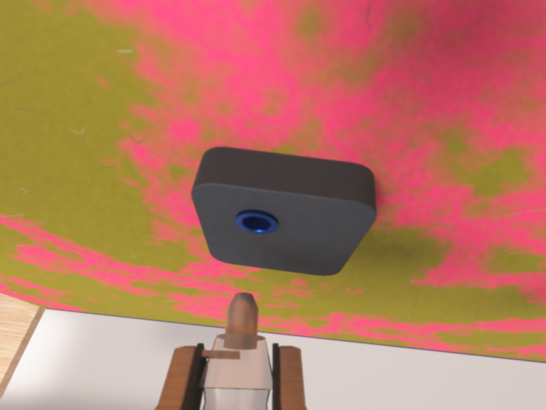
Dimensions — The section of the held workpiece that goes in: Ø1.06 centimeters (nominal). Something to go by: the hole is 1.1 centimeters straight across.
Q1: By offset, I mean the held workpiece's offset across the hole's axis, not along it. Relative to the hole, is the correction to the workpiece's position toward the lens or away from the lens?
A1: Toward the lens

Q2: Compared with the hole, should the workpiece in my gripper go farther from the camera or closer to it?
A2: It should go closer to the camera.

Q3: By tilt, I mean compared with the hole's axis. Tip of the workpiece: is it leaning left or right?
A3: Left.

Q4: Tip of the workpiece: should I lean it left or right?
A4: Right.

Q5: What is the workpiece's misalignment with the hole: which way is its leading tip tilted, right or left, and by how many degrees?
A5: Left, 6 degrees
